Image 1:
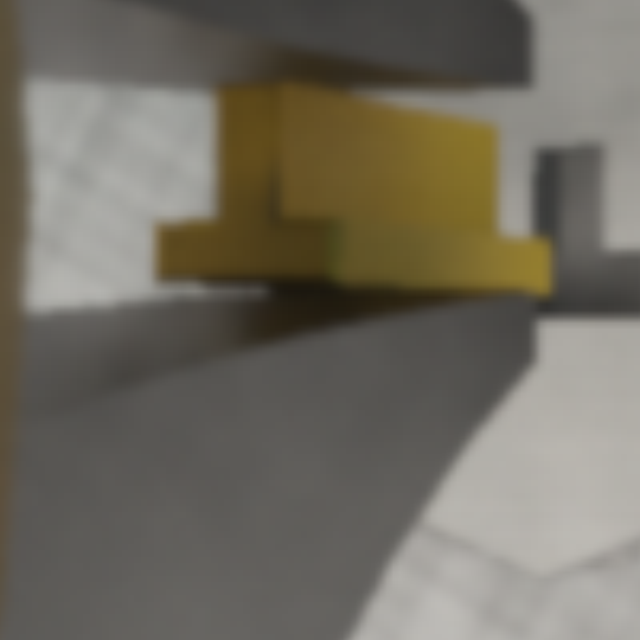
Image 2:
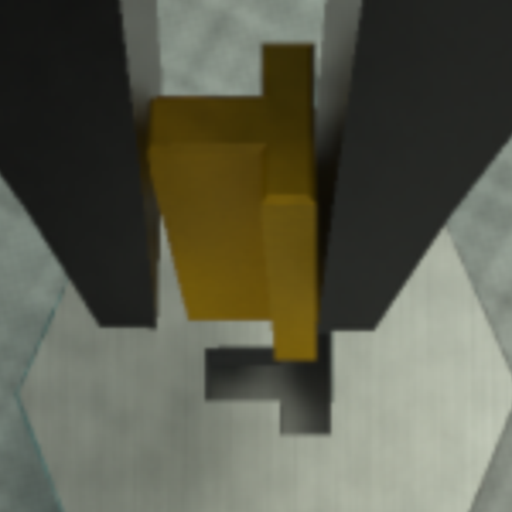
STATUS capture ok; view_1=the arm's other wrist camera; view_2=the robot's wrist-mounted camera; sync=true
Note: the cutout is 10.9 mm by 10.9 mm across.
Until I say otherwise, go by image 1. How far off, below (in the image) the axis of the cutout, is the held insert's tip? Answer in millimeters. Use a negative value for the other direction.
-1
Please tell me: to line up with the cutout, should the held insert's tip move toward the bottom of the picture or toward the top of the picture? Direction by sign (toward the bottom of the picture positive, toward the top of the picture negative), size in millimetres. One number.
1
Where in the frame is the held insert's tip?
(472, 210)
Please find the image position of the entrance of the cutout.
(568, 233)
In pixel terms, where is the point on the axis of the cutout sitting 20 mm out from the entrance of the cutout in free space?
(457, 218)
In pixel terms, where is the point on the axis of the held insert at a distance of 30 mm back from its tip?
(254, 182)
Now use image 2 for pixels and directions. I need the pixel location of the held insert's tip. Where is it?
(252, 300)
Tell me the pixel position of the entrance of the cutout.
(268, 373)
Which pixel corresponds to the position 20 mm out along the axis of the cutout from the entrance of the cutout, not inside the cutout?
(259, 298)
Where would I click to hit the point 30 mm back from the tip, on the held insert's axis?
(231, 130)
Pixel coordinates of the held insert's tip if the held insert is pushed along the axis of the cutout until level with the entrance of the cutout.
(261, 369)
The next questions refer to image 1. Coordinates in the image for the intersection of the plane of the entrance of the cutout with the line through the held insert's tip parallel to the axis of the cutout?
(574, 224)
